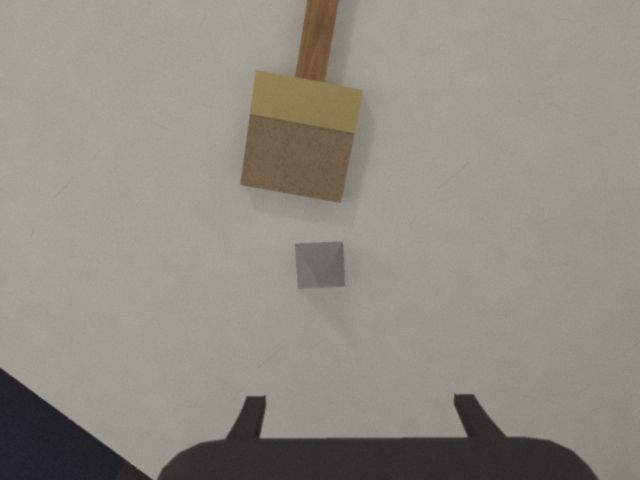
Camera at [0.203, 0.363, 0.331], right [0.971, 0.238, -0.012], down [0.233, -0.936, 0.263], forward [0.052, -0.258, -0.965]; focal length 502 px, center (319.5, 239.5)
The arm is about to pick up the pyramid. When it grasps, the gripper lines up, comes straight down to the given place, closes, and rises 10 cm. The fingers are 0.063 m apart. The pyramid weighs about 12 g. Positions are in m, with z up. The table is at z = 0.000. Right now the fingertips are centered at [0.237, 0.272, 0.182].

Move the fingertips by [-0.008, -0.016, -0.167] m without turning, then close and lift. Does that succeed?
Yes

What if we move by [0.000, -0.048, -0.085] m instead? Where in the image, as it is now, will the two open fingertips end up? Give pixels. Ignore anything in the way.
[265, 386] and [385, 385]

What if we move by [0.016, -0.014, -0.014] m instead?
[305, 420] and [474, 419]

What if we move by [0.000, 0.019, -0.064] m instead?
[291, 283] and [431, 282]
